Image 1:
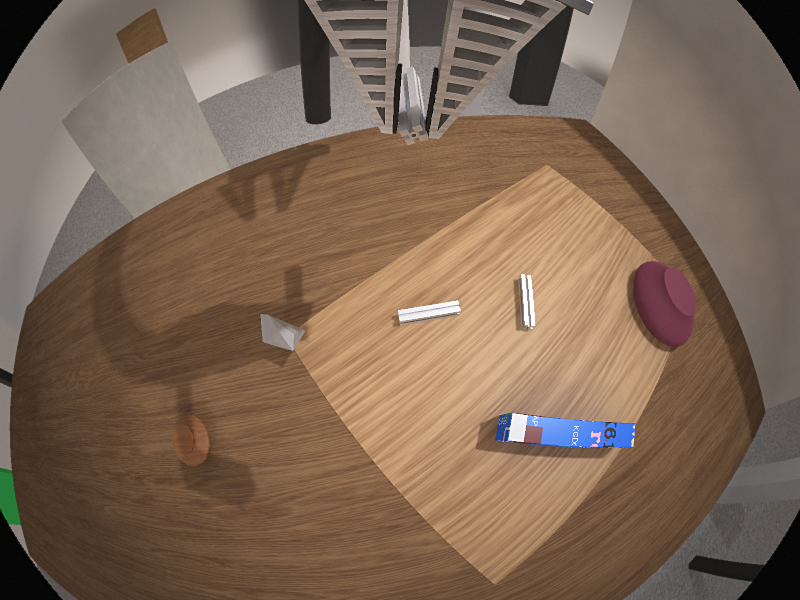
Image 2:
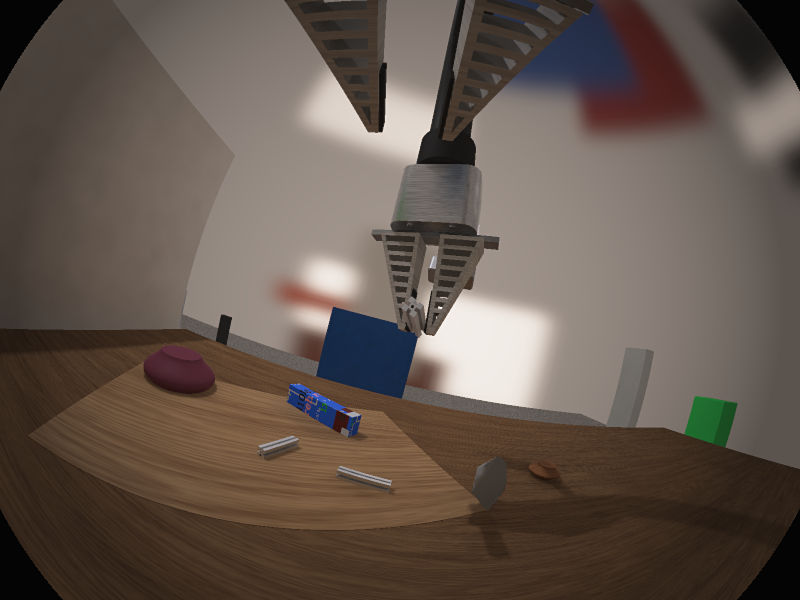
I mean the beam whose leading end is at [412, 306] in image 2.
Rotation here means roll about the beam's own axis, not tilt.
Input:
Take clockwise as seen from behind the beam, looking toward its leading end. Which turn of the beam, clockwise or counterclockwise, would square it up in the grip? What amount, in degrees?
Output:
Clockwise, 27°
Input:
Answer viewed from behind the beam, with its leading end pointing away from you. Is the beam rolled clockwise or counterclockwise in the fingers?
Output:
Counterclockwise
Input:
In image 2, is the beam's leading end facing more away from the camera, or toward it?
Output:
Toward
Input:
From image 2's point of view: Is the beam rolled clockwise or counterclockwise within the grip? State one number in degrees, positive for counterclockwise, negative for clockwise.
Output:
-27
